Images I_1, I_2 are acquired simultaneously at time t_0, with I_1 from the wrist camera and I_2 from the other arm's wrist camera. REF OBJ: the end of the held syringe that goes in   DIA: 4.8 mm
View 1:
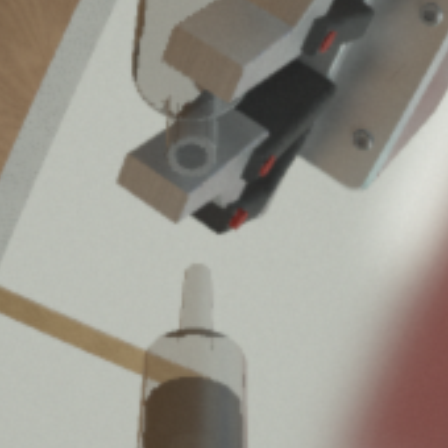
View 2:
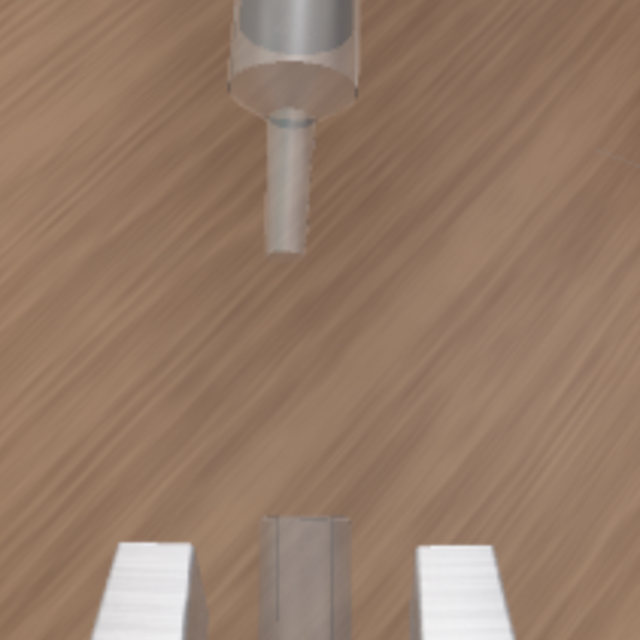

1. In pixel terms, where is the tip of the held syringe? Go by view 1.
(197, 273)

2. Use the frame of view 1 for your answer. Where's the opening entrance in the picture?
(191, 156)

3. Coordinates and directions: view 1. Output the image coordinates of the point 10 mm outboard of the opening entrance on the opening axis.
(191, 196)

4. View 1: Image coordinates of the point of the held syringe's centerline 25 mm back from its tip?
(193, 409)

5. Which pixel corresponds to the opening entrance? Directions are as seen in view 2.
(306, 517)

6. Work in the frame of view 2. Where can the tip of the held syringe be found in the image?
(285, 257)

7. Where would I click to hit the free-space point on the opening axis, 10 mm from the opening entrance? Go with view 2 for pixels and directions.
(306, 410)

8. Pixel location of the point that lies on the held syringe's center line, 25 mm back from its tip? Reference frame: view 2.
(296, 26)

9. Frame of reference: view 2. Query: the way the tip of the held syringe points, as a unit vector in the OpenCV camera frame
[-0.02, 0.92, -0.38]

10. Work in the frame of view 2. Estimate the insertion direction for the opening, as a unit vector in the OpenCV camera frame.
[0.00, 0.94, -0.35]

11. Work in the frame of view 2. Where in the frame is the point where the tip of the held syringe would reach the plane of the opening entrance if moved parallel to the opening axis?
(281, 516)

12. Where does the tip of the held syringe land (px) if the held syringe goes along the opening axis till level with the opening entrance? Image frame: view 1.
(197, 169)

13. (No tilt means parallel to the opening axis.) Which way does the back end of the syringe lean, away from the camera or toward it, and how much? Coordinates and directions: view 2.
Away from the camera, 2 degrees.

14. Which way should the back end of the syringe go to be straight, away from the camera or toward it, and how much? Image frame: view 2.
Toward the camera, 2 degrees.

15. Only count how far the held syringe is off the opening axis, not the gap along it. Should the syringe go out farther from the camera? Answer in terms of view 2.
Yes
